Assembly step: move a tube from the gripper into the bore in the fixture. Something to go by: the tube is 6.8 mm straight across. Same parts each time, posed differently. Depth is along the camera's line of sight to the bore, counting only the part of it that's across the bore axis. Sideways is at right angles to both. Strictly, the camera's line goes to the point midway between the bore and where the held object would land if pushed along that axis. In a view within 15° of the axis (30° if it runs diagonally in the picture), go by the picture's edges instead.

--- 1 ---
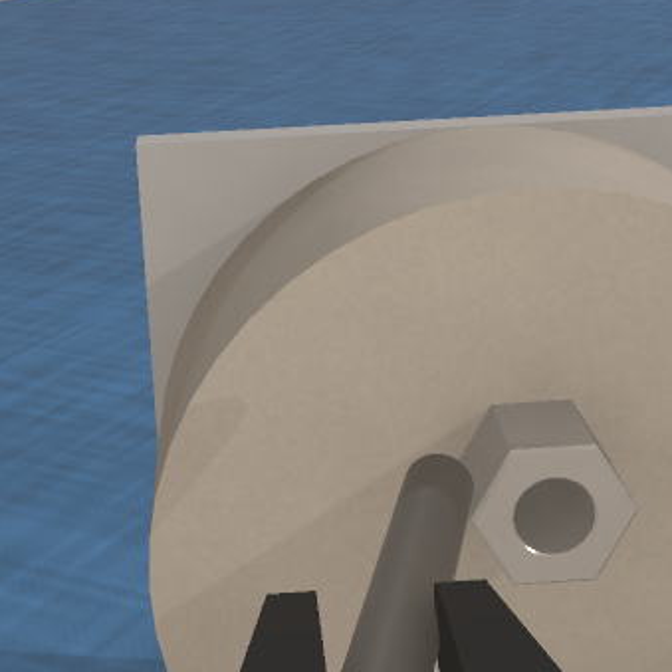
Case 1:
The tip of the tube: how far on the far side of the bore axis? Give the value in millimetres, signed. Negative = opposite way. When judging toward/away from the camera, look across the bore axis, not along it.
-8
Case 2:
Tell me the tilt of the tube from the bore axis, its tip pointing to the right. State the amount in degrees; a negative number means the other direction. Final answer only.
13
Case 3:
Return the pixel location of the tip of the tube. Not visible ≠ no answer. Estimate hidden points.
(438, 486)

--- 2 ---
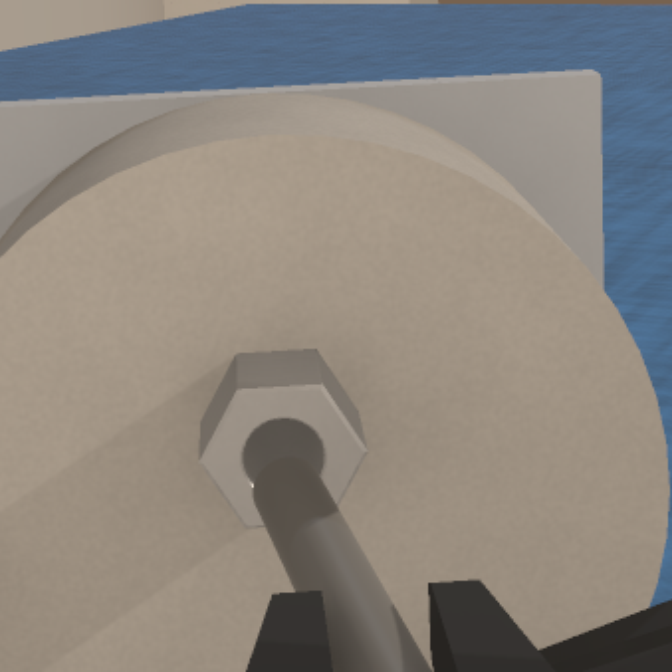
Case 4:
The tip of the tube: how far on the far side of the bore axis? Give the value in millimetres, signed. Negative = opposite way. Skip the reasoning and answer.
2
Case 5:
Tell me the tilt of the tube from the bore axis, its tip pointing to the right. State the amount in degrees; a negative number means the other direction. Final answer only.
-10
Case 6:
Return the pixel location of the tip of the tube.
(287, 489)

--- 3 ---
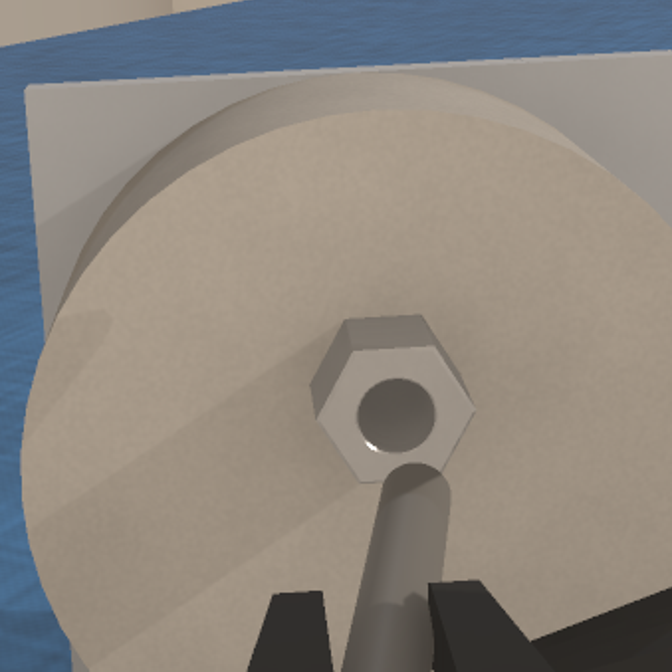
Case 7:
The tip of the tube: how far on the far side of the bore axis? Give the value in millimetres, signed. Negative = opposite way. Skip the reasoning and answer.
4
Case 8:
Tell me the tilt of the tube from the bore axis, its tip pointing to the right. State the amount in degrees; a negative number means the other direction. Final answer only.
10
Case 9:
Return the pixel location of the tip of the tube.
(416, 495)

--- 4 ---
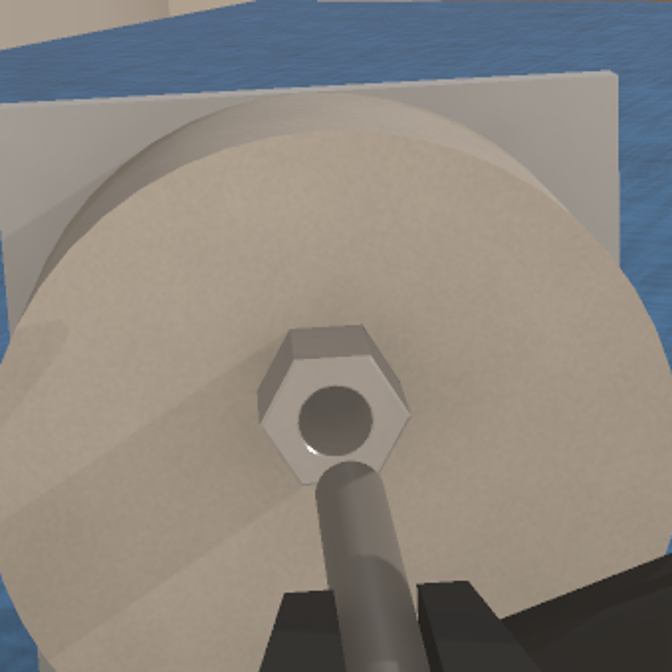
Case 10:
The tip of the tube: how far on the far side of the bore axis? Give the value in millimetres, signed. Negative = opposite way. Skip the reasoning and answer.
0
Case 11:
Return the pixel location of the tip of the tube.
(350, 493)

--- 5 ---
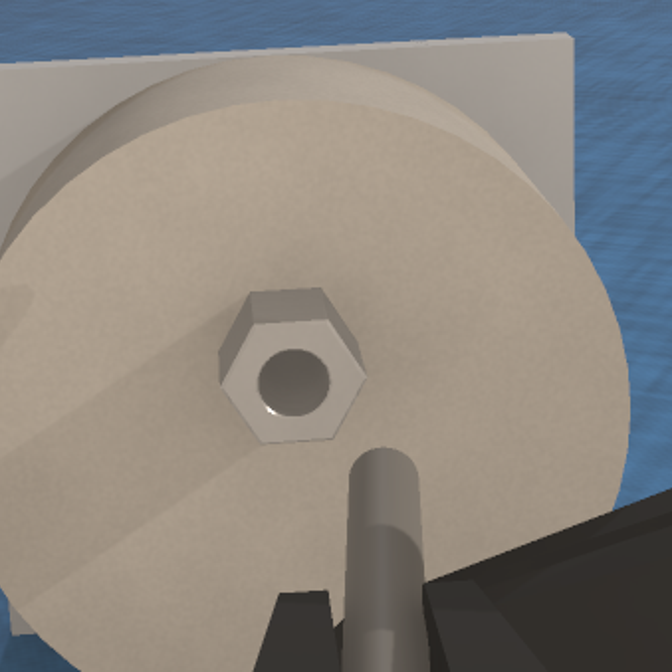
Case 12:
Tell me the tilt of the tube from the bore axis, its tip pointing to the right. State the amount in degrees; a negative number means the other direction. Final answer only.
6
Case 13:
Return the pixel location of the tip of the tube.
(383, 479)

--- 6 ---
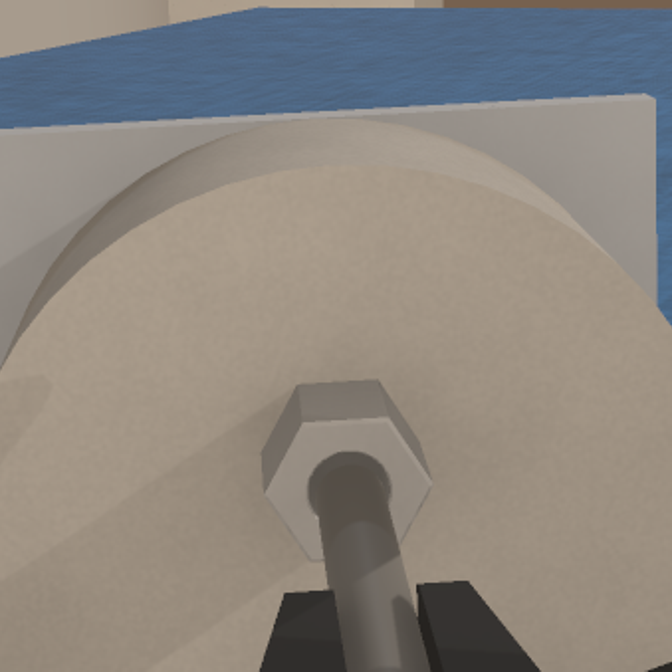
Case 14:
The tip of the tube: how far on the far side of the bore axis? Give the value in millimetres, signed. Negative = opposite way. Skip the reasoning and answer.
0
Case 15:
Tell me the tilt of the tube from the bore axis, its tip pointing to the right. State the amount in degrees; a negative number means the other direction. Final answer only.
0
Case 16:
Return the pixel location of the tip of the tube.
(350, 497)

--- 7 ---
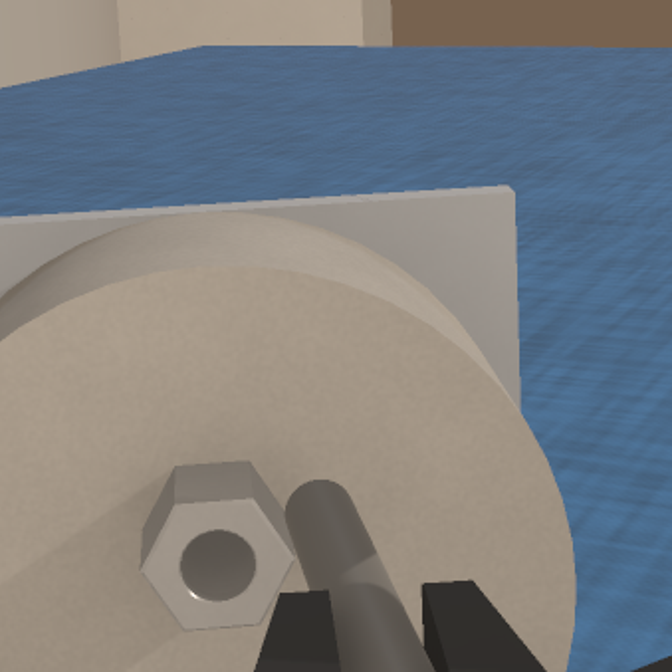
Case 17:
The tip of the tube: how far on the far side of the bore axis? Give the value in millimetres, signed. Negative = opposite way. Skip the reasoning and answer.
-11
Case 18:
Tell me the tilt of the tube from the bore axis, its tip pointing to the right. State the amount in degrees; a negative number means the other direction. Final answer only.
-4
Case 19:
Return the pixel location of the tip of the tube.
(319, 512)
